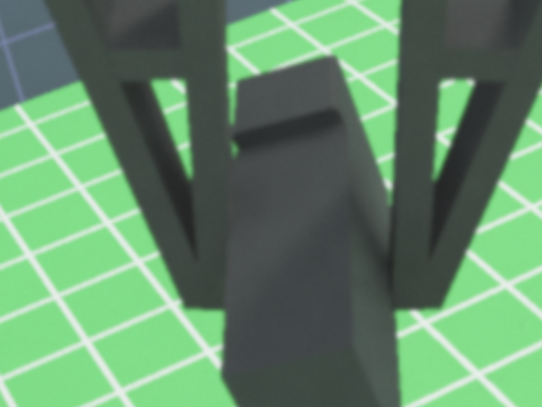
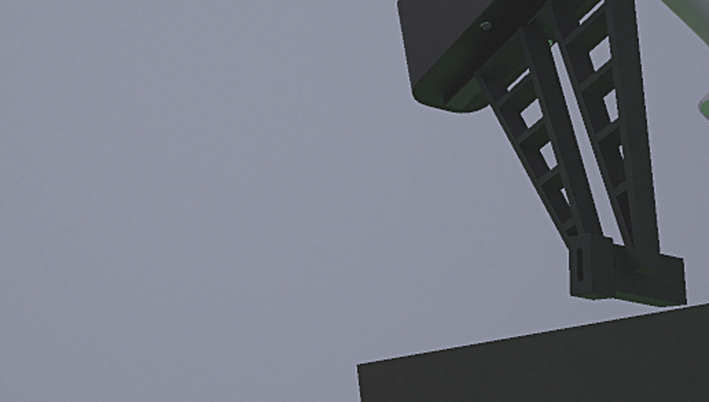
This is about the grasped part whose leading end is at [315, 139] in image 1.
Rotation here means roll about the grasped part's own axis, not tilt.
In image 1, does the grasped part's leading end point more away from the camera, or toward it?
Away

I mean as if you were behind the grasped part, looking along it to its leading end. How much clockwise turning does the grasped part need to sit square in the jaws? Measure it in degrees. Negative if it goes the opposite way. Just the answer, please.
18.0

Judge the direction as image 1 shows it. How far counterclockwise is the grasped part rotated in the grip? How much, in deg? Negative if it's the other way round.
18.0

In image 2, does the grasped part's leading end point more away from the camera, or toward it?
Toward
